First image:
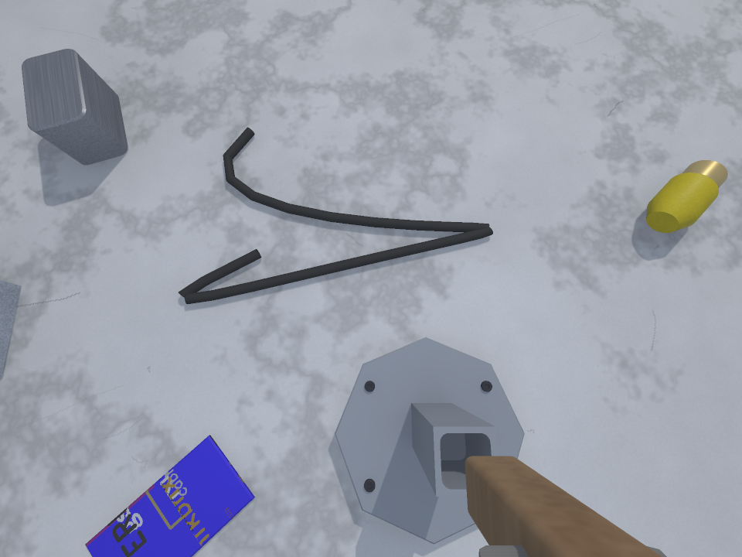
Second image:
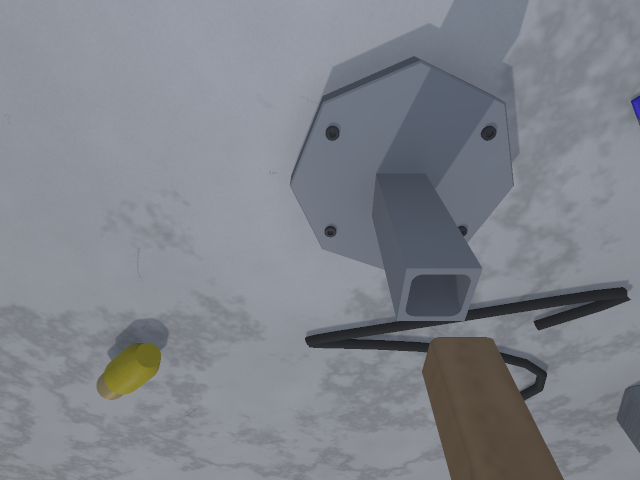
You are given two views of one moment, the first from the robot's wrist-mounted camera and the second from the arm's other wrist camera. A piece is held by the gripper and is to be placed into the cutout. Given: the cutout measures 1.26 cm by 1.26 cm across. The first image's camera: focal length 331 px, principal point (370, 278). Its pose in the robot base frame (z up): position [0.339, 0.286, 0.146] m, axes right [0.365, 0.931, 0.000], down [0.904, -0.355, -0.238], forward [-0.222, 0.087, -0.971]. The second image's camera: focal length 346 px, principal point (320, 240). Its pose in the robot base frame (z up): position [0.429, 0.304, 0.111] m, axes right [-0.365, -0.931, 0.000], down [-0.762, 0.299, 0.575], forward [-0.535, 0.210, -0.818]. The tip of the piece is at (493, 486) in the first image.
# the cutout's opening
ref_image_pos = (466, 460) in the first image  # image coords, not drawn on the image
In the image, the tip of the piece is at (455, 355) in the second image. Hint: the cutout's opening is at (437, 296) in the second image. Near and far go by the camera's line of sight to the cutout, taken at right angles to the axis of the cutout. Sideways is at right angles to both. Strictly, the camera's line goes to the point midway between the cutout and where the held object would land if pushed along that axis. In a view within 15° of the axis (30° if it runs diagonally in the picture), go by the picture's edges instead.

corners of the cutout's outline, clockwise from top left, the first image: (439, 433), (489, 433), (494, 489), (442, 489)
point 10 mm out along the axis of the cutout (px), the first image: (479, 474)
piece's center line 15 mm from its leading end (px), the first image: (527, 521)
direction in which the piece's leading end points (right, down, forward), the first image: [0.00, 0.24, 0.97]
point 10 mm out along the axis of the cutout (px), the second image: (451, 332)
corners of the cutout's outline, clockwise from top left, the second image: (412, 274), (473, 274), (459, 316), (404, 316)
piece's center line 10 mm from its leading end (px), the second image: (476, 410)
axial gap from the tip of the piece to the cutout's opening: 15.6 mm
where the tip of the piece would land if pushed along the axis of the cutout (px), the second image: (432, 295)
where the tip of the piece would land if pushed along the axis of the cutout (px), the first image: (470, 462)

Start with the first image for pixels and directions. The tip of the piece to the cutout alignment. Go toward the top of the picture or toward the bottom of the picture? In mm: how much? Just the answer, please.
0.4 mm up

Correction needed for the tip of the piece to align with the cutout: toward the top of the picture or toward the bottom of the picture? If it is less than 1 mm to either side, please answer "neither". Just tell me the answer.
neither

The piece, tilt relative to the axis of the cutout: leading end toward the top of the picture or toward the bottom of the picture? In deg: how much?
0 deg

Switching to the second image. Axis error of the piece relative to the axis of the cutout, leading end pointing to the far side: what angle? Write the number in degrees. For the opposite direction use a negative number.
0

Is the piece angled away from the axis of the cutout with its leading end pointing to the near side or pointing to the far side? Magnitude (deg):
0 deg
